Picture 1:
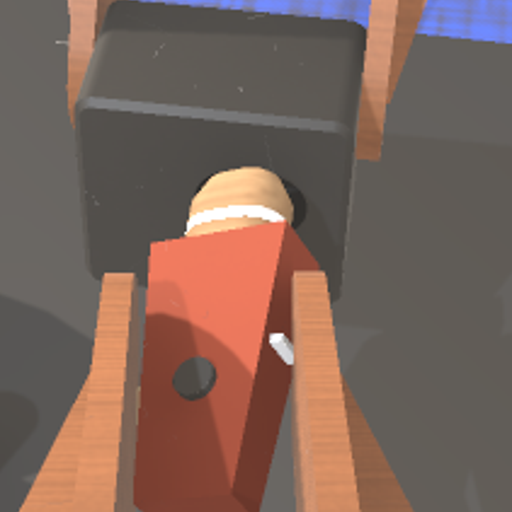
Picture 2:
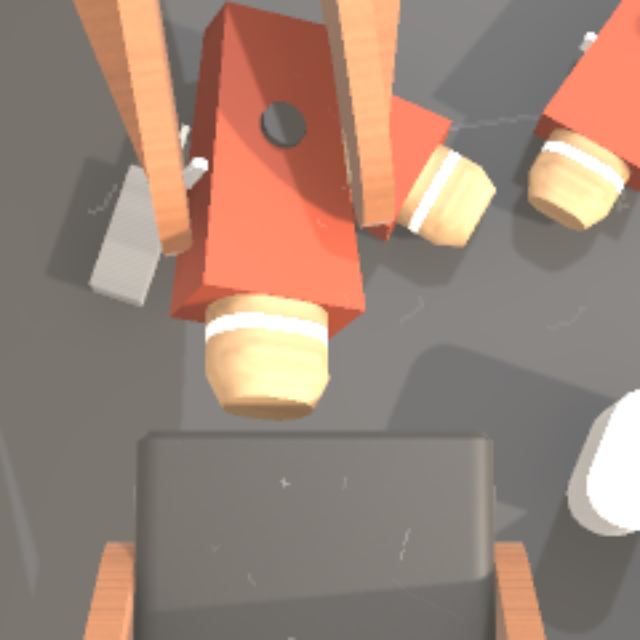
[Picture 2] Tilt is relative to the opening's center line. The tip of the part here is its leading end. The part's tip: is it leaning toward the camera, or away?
toward

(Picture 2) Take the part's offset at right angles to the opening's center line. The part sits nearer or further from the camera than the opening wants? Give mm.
Nearer, 6 mm.

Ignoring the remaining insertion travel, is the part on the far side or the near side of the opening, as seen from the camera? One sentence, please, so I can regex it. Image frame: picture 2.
It is on the near side.
